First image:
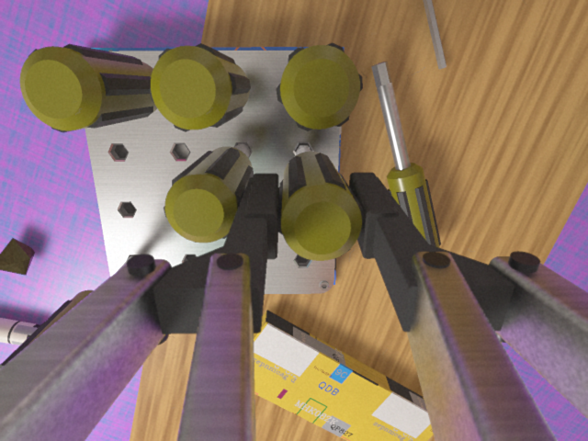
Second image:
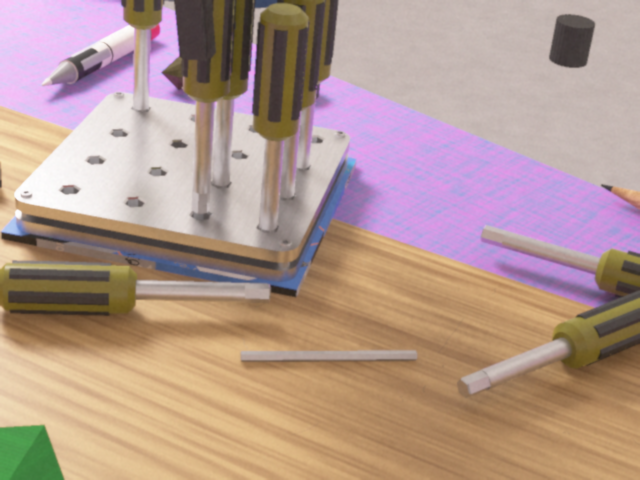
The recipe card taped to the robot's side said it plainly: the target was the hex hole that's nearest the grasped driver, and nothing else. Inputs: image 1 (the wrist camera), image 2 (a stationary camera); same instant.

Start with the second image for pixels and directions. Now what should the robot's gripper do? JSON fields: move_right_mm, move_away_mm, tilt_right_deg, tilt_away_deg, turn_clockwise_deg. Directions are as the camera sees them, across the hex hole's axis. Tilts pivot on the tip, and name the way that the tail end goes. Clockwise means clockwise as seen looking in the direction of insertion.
{"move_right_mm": 0.2, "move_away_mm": -0.1, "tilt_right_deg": 0, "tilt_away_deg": 0, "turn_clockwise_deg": 0}
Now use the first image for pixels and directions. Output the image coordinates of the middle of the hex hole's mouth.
[303, 151]
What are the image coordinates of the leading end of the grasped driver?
[303, 152]
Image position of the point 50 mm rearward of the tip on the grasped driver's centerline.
[309, 175]
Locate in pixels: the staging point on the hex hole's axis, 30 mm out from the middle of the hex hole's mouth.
[306, 162]
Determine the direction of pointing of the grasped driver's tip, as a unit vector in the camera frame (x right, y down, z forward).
[-0.01, -0.32, 0.95]
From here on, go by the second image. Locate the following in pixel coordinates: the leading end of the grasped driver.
[200, 210]
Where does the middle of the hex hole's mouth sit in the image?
[200, 214]
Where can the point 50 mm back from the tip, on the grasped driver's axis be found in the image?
[205, 101]
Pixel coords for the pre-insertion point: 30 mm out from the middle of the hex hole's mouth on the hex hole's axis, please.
[203, 150]
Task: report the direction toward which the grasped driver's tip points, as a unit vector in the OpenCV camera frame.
[-0.09, 0.86, 0.50]
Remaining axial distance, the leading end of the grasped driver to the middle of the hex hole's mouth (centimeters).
0.19 cm
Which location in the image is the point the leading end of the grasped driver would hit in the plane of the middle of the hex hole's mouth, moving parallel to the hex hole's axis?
[200, 214]
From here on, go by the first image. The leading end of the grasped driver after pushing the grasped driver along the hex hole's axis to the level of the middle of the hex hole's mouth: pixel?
[303, 151]
